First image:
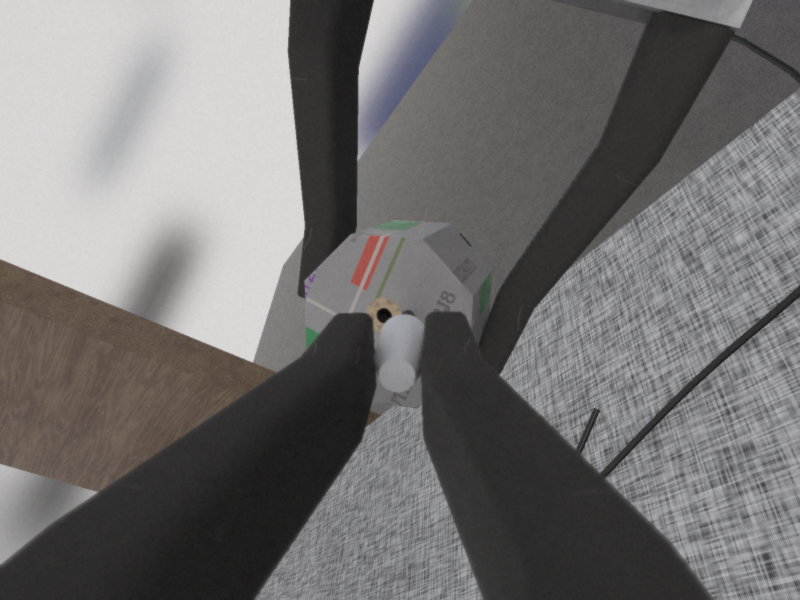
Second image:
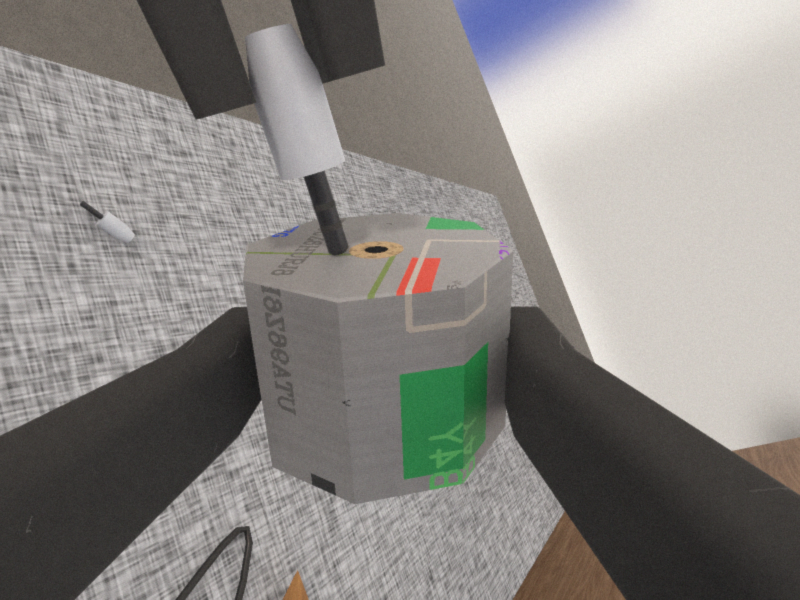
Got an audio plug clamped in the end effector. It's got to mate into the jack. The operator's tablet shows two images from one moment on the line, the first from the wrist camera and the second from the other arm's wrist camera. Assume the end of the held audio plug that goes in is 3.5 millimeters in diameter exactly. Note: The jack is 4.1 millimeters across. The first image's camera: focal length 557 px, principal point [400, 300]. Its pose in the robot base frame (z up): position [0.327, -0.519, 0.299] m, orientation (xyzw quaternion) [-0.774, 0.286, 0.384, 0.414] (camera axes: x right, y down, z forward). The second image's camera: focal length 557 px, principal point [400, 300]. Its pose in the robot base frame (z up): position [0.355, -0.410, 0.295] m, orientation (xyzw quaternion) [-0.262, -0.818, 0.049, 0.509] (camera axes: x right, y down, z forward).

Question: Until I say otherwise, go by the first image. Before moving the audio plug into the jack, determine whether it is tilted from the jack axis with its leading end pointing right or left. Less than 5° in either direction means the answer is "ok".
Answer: left
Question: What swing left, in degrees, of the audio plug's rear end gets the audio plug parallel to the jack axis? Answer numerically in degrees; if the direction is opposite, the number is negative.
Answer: 12.4
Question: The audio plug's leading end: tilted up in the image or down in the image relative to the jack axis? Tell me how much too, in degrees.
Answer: 3.2° up
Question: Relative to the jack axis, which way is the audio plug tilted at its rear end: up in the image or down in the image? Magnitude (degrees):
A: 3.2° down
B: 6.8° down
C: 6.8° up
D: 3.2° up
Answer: A
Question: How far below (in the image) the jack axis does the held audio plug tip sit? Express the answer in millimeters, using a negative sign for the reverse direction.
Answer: -1
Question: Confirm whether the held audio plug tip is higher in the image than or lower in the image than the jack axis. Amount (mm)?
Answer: 1 mm higher
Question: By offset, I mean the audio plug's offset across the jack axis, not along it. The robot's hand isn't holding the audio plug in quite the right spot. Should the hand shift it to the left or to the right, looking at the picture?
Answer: It should shift it to the left.
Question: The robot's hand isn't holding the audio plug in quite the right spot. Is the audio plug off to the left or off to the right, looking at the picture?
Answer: It's off to the right.
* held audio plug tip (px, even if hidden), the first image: [408, 316]
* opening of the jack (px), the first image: [384, 315]
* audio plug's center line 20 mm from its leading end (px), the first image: [402, 347]
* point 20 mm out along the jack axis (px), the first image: [354, 340]
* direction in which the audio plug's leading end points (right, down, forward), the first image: [0.07, -0.30, 0.95]
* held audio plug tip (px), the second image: [339, 252]
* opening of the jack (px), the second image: [376, 249]
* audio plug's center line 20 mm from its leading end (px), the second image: [300, 130]
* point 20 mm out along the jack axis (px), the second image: [369, 125]
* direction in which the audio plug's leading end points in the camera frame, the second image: [0.26, 0.89, 0.38]
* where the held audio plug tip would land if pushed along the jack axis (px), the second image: [339, 254]
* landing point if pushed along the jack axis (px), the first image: [408, 315]
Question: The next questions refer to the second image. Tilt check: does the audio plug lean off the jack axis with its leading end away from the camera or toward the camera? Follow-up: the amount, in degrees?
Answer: 1.2° toward
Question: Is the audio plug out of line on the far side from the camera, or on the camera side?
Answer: On the camera side, 2 mm.
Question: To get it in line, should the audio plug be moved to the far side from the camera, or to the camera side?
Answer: To the far side from the camera, 2 mm.
